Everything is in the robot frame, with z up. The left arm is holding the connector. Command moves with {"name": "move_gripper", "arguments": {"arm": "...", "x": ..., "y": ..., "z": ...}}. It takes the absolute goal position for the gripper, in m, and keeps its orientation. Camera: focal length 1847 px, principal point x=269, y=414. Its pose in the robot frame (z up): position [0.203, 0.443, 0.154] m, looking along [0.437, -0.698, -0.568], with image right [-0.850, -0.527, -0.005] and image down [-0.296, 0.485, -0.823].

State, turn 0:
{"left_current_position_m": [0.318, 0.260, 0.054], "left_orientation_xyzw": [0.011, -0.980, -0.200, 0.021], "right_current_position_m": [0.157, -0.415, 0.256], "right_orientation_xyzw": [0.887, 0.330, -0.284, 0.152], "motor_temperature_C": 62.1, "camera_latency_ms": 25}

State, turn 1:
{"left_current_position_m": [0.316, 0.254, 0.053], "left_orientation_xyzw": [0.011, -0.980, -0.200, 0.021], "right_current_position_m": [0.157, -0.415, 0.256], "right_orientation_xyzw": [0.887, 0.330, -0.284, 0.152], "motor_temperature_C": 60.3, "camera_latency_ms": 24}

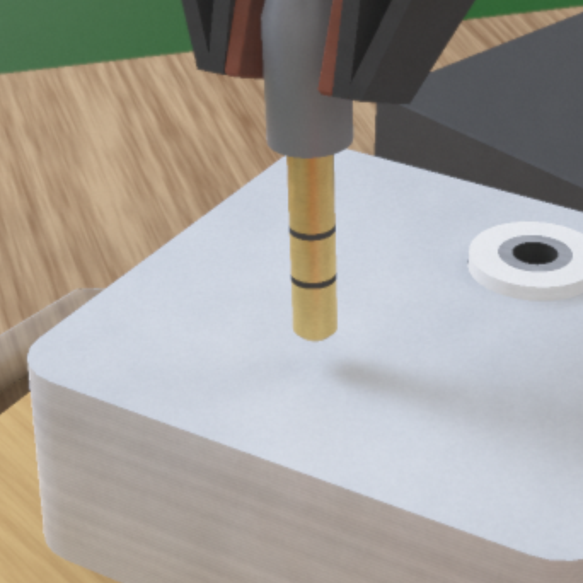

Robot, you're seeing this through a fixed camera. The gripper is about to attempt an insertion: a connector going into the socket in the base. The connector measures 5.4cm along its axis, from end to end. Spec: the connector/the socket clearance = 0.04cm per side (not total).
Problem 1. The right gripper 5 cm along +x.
{"name": "move_gripper", "arguments": {"arm": "right", "x": 0.207, "y": -0.415, "z": 0.256}}
